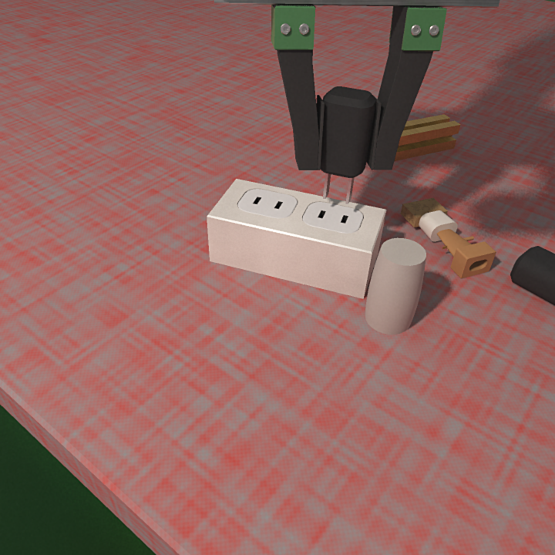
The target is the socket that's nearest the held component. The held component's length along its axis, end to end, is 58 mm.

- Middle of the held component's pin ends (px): [336, 199]
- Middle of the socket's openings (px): [333, 216]
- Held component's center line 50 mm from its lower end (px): [348, 108]
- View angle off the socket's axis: 56°
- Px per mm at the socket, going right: 1.8
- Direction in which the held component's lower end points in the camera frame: [-0.04, 0.78, 0.63]
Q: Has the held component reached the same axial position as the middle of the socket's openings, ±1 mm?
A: No
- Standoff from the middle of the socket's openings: 9 mm
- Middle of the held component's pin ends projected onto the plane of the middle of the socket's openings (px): [335, 212]
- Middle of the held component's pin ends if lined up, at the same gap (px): [334, 203]
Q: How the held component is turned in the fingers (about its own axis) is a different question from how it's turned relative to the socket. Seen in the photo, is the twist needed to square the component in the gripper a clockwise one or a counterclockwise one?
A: It's a counterclockwise twist.
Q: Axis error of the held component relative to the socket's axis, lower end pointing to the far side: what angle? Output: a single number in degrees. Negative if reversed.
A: -2
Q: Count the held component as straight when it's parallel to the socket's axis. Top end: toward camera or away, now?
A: away
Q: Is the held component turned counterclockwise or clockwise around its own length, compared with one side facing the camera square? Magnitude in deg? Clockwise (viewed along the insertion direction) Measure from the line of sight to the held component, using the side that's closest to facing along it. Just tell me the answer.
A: Clockwise, 12°
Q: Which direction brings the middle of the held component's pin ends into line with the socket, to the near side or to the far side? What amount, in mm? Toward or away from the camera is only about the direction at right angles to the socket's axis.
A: Near side, 4 mm
